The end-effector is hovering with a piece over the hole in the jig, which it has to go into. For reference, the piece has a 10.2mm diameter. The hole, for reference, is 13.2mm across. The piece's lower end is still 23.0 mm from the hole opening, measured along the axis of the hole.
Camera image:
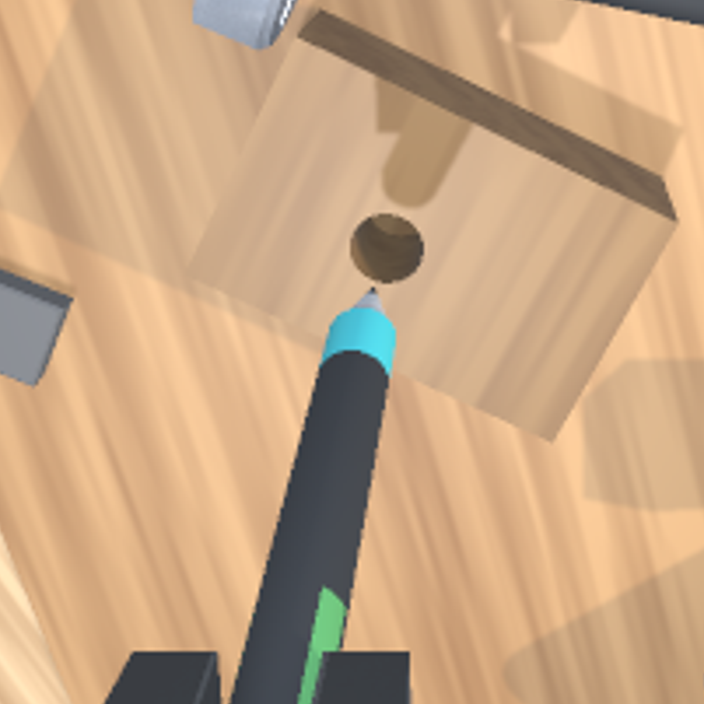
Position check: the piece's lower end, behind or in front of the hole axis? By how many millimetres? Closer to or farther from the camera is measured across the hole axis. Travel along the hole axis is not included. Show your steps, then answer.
Leading end at (372, 290), hole at (386, 248)
Gap along the axis ≈ 23.0 mm
Pushed straight in, it lands at (387, 240)
Its miss has a component of 8.7 px toward the viewer
Scale that way ≈ 5.28 px/mm
Offset = 8.7 / 5.28 = 1.6 mm
Final answer: in front, 1.6 mm
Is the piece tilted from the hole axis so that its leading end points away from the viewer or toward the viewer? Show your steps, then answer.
Leading end at (372, 290)
50 mm back along its center line: (326, 498)
If it were straight, that would be at (324, 450)
The difference has a component of 47.9 px away from the viewer
At about 7.24 px/mm, that's 47.9 / 7.24 = 6.6 mm
Its rear end leans asin(6.6 / 50) = 8° that way, so its leading end points toward the viewer
Final answer: toward
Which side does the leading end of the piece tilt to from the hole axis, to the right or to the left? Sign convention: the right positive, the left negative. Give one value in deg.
-2
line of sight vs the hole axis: 22°
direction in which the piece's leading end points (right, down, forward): [0.00, -0.41, 0.91]
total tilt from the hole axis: 8°
